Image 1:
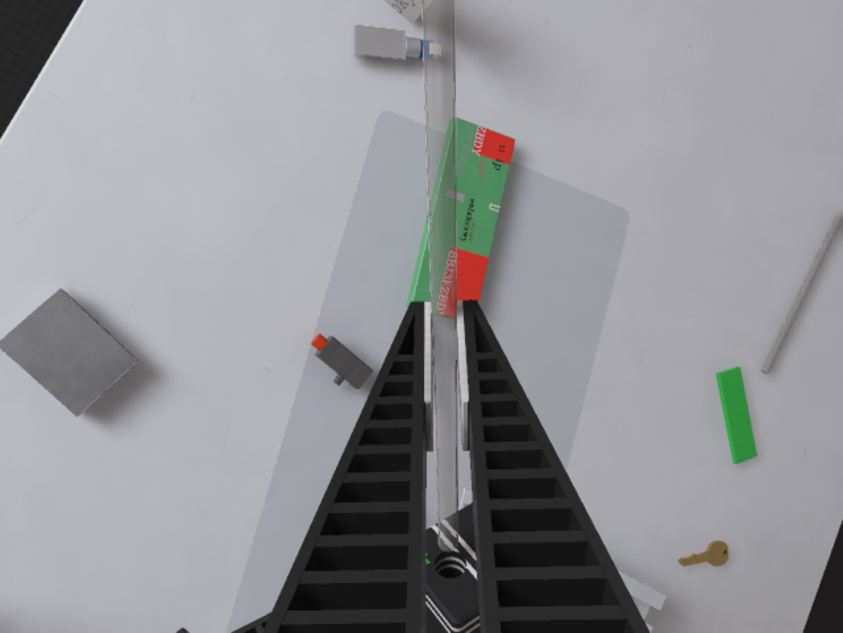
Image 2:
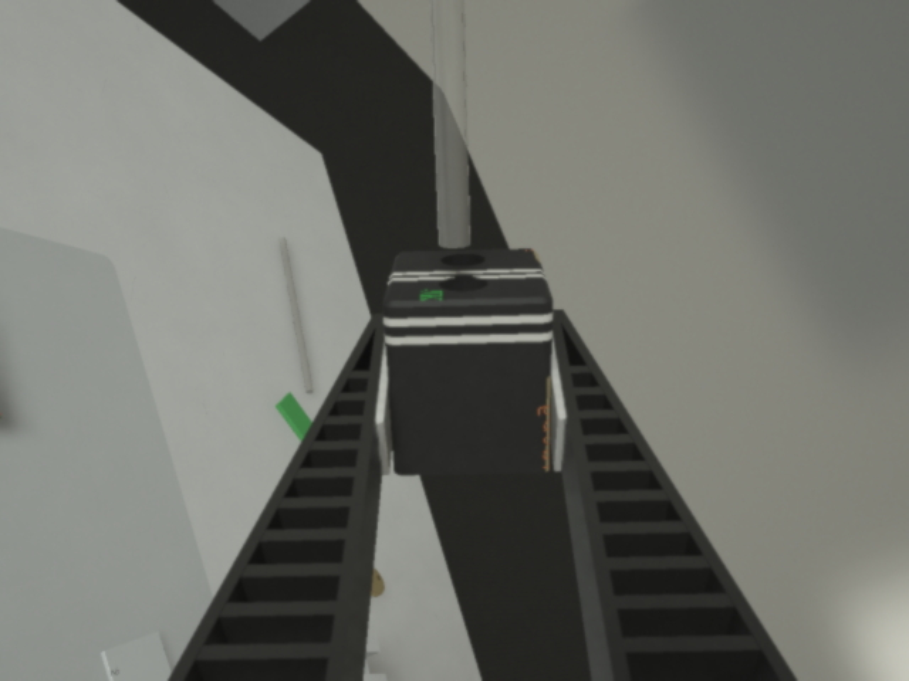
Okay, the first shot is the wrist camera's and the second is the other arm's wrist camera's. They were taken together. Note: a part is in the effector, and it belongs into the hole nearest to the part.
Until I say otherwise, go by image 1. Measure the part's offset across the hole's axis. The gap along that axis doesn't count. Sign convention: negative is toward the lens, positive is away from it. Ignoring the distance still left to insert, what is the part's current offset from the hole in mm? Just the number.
1.5
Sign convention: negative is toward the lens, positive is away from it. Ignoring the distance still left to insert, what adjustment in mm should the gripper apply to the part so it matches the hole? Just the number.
-1.5
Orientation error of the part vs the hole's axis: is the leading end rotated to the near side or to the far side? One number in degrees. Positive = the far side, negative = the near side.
-0.3
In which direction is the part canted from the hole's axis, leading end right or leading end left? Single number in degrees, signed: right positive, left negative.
-0.3
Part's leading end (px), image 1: (448, 543)
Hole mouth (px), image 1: (450, 564)
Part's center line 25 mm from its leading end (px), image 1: (447, 482)
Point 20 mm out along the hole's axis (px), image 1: (449, 518)
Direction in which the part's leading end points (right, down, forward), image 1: [0.03, 0.81, 0.58]
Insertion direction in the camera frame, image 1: [0.04, 0.81, 0.58]
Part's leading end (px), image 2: (454, 244)
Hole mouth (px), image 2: (463, 283)
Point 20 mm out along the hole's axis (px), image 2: (460, 177)
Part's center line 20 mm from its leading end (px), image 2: (451, 134)
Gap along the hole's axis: 7.6 mm
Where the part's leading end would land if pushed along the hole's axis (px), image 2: (455, 282)
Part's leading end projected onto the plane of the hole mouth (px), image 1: (448, 559)
